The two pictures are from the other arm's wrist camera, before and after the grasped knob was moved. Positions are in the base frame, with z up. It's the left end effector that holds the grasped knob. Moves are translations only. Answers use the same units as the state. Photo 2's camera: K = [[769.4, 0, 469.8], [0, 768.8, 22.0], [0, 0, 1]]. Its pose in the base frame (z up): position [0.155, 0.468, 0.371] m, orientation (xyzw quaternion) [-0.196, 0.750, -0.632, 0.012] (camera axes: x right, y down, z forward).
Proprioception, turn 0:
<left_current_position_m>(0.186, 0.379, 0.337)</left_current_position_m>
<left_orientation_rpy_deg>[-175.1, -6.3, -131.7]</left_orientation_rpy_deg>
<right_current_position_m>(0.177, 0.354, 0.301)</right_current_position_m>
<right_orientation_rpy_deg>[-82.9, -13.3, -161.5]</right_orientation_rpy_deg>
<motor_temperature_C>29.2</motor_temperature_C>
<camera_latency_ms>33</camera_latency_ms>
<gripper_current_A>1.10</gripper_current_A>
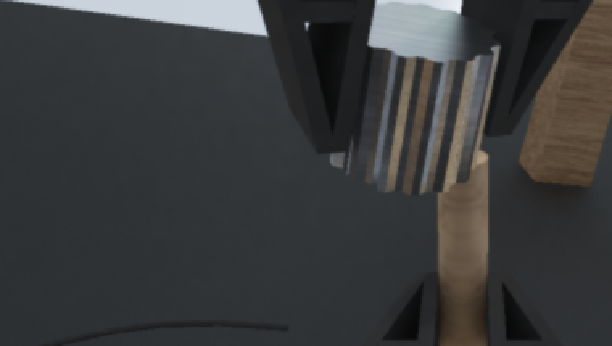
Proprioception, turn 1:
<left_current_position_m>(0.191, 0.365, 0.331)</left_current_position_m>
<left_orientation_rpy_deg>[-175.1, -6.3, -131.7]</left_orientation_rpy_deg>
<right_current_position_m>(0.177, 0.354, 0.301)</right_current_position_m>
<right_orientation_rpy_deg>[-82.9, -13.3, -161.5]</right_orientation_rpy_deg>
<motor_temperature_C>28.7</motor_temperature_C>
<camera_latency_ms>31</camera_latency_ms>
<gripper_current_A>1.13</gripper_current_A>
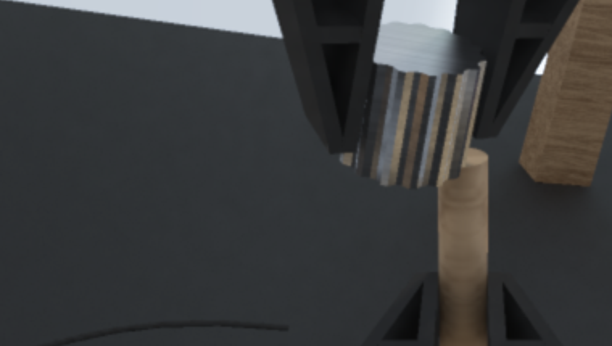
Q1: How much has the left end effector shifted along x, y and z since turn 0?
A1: (0.005, -0.014, -0.006)
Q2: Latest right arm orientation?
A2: [-82.9, -13.3, -161.5]
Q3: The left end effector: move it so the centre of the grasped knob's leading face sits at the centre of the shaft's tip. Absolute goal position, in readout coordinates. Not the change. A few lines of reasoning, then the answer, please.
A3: Now at (0.191, 0.365, 0.331)
Move by (-0.007, -0.008, -0.001)
x: 0.191 - 0.007 = 0.184
y: 0.365 - 0.008 = 0.357
z: 0.331 - 0.001 = 0.330
Answer: (0.184, 0.357, 0.330)
